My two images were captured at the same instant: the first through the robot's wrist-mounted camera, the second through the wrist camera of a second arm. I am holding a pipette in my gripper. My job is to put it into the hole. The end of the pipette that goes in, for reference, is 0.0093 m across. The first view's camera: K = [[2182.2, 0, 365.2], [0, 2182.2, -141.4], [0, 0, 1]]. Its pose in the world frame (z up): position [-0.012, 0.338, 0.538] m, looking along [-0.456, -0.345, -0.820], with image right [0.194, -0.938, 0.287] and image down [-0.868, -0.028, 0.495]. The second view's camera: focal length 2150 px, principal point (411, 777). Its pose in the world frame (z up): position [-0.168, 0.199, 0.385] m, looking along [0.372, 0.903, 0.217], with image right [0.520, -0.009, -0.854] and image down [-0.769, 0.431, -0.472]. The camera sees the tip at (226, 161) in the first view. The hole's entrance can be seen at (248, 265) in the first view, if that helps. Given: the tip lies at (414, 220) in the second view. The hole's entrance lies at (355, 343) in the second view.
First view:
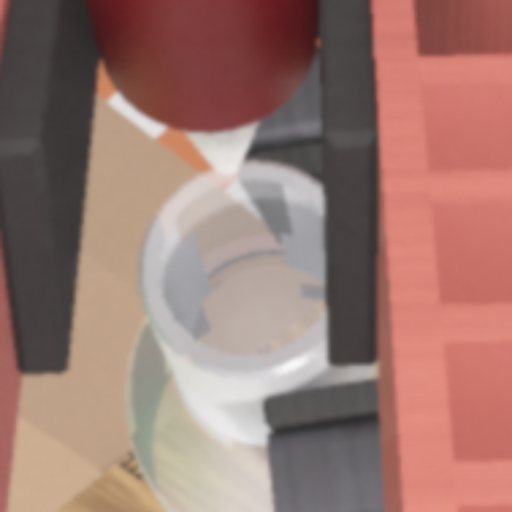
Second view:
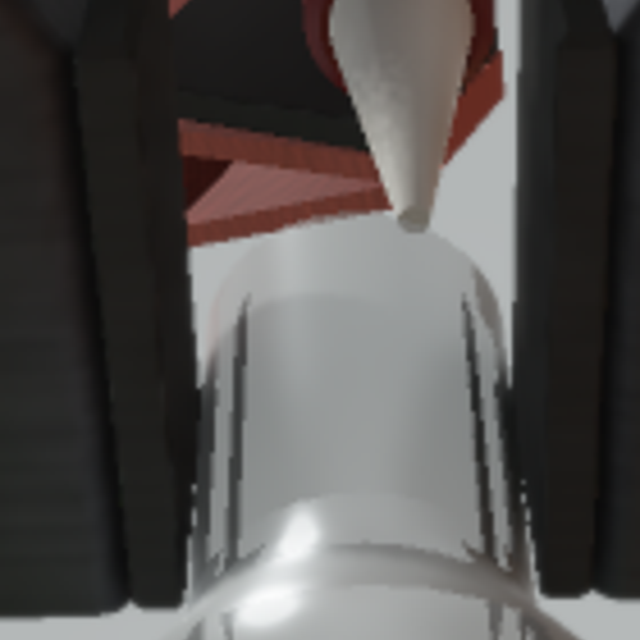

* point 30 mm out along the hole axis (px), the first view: (210, 127)
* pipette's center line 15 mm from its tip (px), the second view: (405, 88)
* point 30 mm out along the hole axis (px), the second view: (348, 81)
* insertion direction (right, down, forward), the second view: [0.03, 0.70, -0.72]
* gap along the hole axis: 12.9 mm
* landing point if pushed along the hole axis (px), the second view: (422, 343)
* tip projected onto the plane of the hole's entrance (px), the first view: (241, 217)
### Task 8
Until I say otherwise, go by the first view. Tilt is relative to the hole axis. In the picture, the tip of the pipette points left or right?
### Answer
left
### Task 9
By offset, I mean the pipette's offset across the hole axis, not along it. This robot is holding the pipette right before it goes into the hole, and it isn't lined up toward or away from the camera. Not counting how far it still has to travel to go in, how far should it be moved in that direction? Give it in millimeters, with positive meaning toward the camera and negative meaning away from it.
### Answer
+3.5 mm
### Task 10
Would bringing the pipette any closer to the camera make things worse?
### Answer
No
